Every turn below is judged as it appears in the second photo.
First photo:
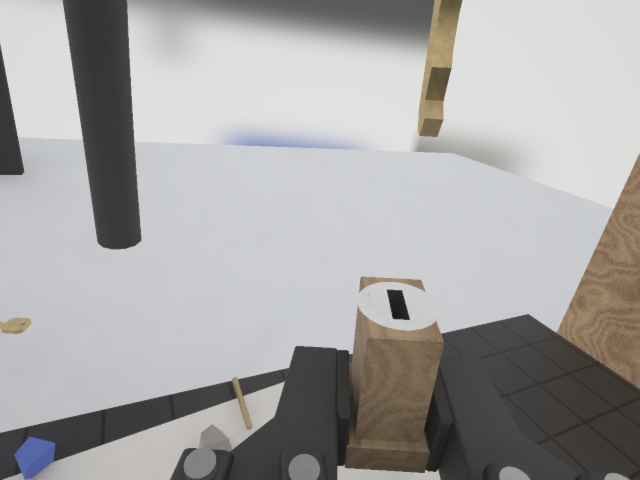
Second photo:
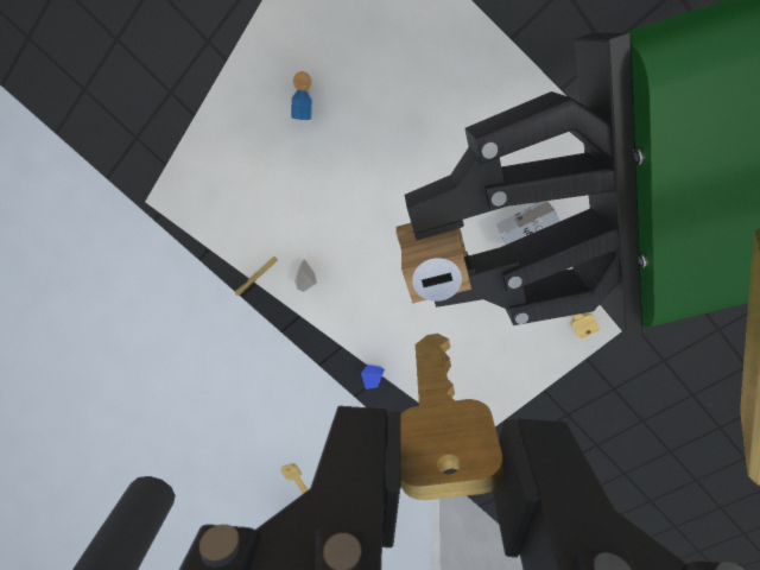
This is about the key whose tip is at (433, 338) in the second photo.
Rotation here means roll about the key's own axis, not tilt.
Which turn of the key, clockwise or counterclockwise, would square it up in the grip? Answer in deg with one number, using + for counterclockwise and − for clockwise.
-16

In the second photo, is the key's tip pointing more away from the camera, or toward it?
away
